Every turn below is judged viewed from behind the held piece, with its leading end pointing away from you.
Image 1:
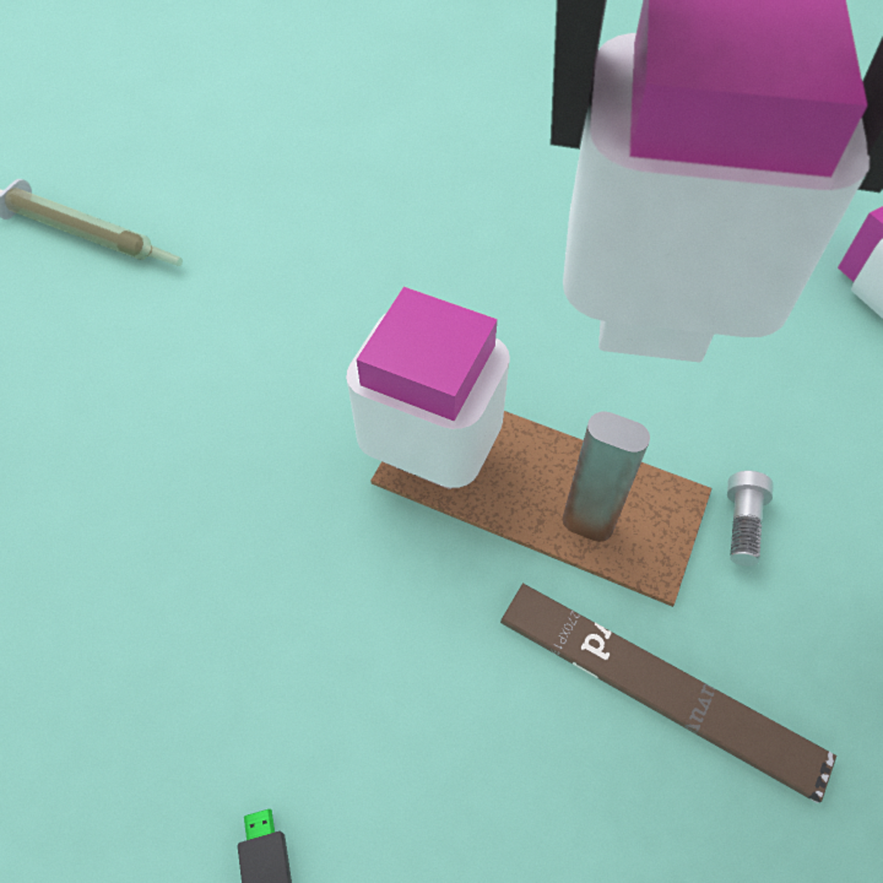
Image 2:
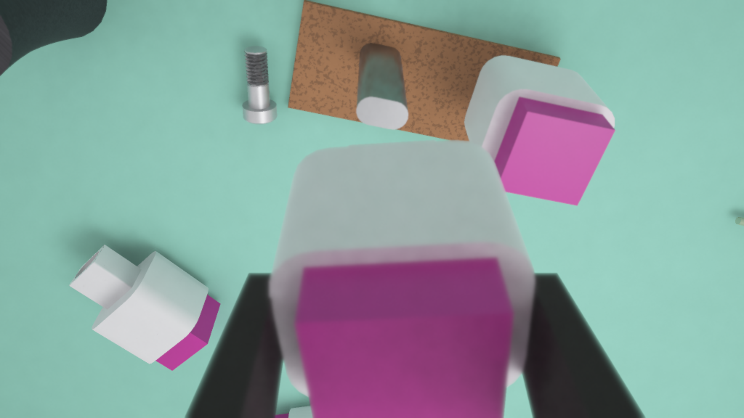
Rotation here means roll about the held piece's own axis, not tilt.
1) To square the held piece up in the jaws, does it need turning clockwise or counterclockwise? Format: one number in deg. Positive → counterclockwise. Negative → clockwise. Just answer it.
-4
